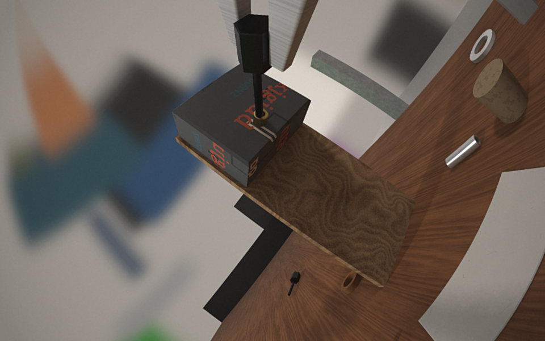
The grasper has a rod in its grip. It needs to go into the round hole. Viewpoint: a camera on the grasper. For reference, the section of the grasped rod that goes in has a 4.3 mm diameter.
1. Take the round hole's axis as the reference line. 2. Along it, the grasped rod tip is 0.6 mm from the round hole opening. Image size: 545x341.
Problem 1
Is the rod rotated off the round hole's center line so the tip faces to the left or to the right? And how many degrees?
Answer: 6° right
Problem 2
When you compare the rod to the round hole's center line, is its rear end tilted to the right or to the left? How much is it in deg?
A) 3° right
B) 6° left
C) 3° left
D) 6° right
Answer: B
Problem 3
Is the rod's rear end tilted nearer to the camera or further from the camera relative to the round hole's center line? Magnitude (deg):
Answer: 10° nearer
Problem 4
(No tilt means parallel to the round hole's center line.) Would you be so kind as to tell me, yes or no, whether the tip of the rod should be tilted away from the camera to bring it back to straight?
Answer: No
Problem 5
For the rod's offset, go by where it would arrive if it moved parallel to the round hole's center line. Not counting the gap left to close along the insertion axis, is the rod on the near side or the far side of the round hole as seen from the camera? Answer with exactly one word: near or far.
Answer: near
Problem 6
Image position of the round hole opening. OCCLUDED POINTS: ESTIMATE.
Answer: (261, 113)
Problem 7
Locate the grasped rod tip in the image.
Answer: (259, 114)
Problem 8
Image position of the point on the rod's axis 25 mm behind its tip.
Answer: (257, 86)
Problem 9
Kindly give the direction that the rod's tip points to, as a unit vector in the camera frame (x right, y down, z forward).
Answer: [-0.02, 0.32, 0.95]
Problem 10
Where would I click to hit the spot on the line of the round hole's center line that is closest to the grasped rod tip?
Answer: (261, 112)
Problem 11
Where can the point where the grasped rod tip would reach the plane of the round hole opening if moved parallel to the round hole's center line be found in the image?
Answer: (259, 115)
